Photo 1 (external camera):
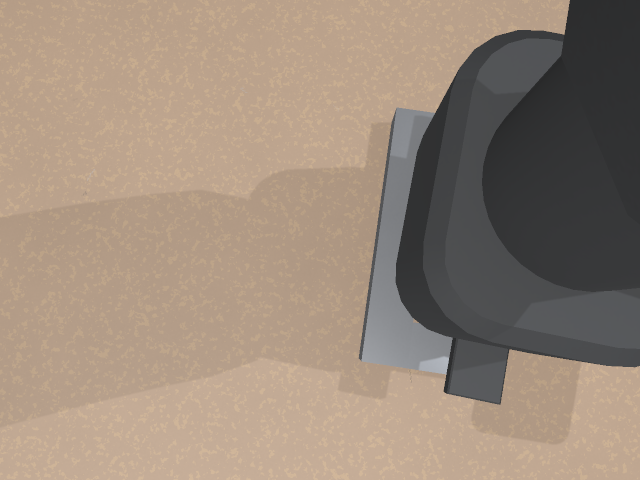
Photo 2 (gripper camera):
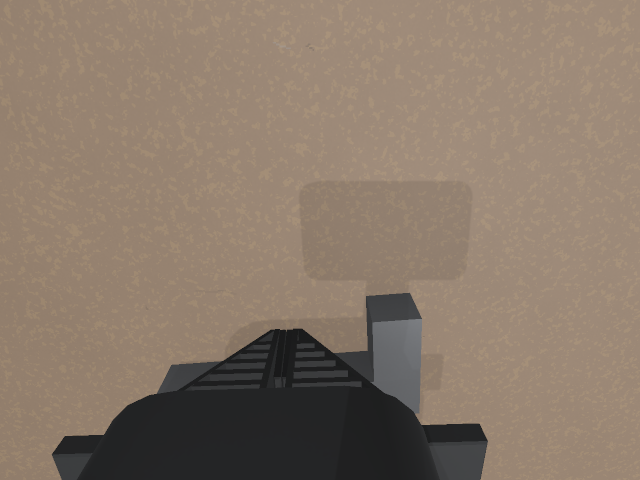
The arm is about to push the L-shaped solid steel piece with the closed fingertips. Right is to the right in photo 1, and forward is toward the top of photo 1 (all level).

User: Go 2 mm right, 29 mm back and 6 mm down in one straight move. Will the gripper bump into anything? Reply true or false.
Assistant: true
